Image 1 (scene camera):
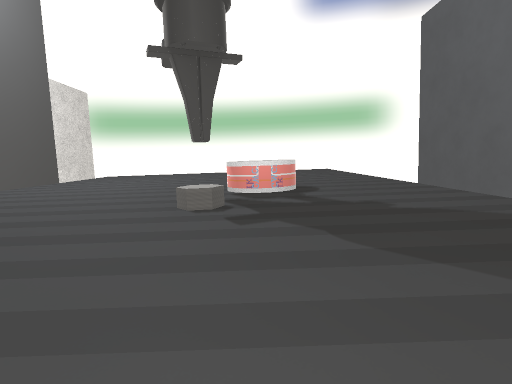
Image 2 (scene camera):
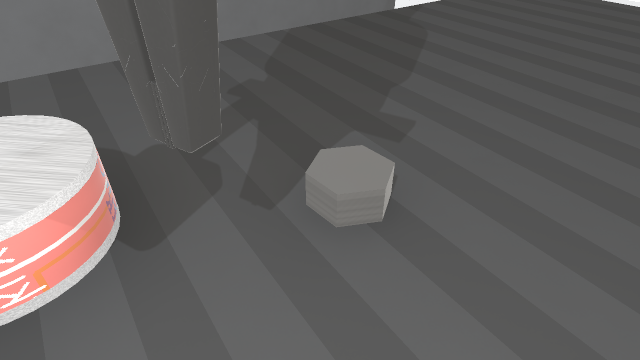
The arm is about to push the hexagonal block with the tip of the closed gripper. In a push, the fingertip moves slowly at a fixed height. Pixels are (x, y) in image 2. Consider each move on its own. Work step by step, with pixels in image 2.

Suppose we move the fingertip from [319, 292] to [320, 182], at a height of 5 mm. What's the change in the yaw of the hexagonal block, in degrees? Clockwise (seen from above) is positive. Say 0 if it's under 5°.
Center of mass: [350, 183]
Looking along the push, its line passes 13 mm left of the center of mass.
Pushing on the left turns it clockwise.
Answer: 35

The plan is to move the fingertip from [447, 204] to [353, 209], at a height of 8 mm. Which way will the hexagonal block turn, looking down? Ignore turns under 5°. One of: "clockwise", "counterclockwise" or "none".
Center of mass: [350, 183]
Looking along the push, its line passes 17 mm left of the center of mass.
Pushing on the left turns it clockwise.
Answer: clockwise
